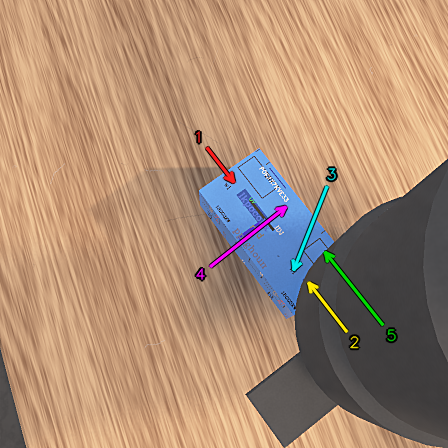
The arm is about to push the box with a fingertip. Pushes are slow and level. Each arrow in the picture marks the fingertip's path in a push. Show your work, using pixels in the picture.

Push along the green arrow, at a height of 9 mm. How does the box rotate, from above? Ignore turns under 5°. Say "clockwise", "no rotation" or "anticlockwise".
Center of mass: (272, 234)
Path: (382, 324) to (325, 252)
Looking along the push, its line passes 17 mm right of the center of mass.
Pushing on the right turns it counterclockwise.
Answer: anticlockwise
